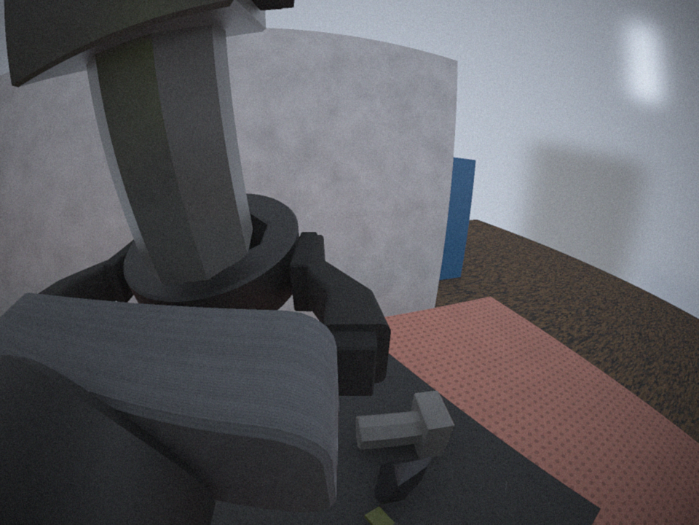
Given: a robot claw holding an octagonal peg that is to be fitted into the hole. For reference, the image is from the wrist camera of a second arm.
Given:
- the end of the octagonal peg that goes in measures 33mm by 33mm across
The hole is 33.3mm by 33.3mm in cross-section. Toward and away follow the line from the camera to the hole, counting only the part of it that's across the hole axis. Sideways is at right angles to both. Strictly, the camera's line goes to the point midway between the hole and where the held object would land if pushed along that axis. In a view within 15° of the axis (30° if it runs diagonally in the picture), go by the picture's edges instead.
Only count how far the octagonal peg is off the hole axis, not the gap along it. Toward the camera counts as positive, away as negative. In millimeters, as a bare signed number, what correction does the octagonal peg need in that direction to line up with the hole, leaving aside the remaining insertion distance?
-21

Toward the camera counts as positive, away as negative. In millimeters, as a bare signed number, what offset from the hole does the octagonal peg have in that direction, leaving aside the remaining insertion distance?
21

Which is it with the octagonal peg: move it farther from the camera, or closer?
Move it farther from the camera, 21 mm.

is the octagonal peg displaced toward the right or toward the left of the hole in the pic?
toward the left

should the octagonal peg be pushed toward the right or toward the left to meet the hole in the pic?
toward the right
